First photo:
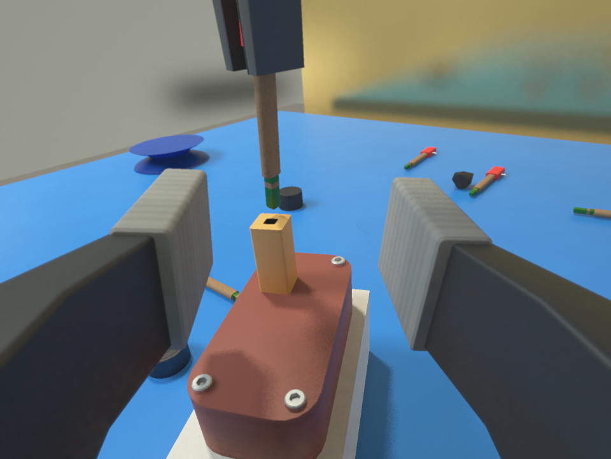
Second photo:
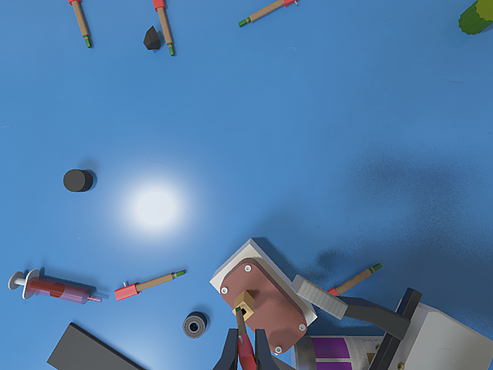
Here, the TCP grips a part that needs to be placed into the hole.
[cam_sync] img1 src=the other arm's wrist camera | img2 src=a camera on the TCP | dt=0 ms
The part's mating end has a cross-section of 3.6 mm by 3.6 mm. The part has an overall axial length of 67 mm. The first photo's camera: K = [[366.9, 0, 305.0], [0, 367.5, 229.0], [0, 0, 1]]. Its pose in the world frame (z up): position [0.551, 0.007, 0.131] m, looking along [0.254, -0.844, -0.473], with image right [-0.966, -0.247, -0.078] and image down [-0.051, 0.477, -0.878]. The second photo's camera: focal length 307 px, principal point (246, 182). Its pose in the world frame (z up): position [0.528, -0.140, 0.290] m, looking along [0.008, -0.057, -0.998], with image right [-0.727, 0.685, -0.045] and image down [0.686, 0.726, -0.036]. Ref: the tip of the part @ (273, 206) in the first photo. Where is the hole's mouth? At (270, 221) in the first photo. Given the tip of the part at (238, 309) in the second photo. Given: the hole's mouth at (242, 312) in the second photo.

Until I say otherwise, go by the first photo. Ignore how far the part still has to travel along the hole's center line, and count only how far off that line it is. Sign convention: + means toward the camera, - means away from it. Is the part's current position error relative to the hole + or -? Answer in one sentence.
The error is -.
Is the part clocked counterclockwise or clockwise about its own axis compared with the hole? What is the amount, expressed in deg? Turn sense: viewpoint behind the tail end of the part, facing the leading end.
Hard to tell from this view: somewhere between 34° clockwise and 9° counterclockwise. I'd look again from closer, or from another side.
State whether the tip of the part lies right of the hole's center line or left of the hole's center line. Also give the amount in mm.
right, 2 mm
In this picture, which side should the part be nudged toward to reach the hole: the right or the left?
It should be nudged toward the left.
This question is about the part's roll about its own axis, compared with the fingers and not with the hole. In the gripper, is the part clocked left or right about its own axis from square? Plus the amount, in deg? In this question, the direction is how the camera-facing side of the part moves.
Unclear from this view: somewhere between 16° right and 59° right. I'd look again from closer, or from another side.
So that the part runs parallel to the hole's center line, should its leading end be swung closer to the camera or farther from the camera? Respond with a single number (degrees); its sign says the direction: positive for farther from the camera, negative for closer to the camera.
-7
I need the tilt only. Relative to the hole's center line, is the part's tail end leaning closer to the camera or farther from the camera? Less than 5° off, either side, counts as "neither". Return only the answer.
closer
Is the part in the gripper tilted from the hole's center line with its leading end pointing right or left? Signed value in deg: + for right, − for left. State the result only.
-3
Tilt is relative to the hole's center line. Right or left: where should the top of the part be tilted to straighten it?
left
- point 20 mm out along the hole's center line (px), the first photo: (262, 160)
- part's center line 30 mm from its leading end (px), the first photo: (267, 114)
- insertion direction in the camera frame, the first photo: [0.08, 0.88, 0.47]
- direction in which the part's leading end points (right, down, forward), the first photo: [0.01, 0.82, 0.58]
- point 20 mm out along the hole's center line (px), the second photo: (241, 324)
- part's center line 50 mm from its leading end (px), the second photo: (245, 346)
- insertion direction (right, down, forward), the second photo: [0.04, 0.04, 1.00]
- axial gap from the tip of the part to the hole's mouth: 3 mm
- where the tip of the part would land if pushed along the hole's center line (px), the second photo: (238, 307)
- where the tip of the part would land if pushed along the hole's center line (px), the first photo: (274, 215)
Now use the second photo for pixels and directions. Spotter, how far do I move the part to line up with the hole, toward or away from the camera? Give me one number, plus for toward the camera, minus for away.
-2 mm
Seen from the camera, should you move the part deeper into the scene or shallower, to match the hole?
Deeper
